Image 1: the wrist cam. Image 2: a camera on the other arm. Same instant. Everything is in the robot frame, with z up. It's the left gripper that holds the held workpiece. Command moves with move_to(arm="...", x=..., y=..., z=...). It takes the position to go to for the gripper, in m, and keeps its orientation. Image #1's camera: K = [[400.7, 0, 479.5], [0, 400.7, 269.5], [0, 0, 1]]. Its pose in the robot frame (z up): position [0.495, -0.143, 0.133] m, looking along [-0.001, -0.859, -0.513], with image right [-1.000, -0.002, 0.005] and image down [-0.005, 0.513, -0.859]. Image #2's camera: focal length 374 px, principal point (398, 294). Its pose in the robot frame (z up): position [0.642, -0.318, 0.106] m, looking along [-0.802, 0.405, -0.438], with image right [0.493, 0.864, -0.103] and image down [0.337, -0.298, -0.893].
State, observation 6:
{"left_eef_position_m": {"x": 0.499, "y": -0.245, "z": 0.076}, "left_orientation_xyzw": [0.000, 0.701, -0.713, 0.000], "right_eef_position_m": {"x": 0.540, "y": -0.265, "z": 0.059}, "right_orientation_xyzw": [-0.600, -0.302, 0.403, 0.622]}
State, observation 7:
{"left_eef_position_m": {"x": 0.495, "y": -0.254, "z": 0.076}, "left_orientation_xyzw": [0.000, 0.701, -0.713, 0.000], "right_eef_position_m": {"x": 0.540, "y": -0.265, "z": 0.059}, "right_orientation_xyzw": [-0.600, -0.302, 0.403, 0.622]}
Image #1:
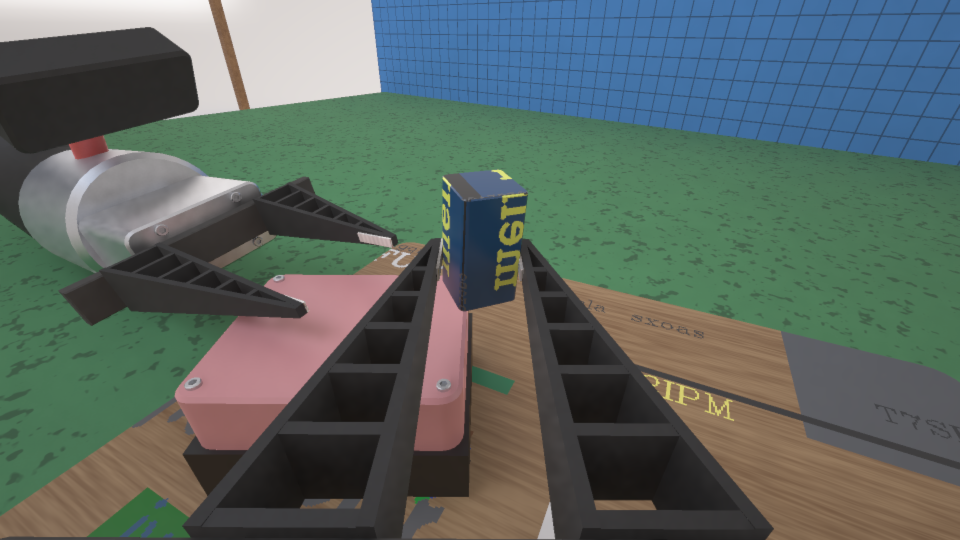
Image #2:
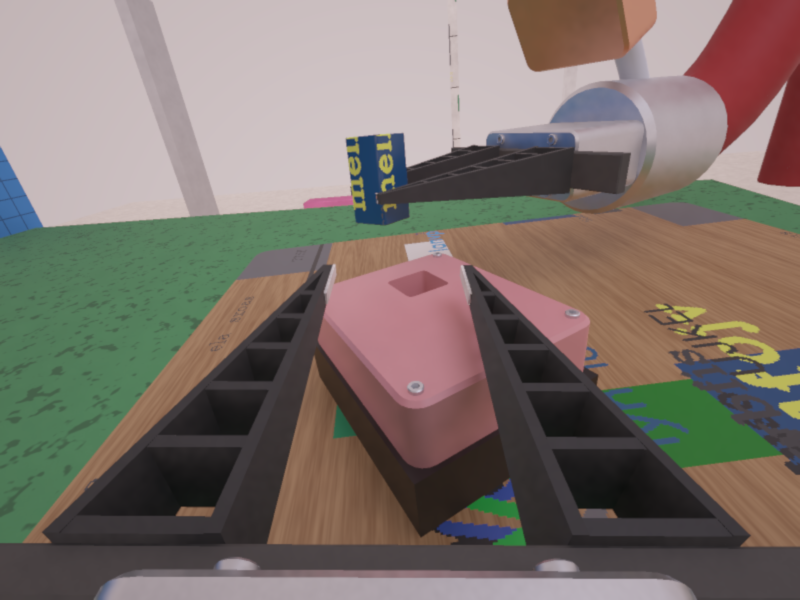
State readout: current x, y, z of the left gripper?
{"x": 0.495, "y": -0.254, "z": 0.076}

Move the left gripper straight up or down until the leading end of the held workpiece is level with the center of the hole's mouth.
move_to(arm="left", x=0.495, y=-0.254, z=0.056)
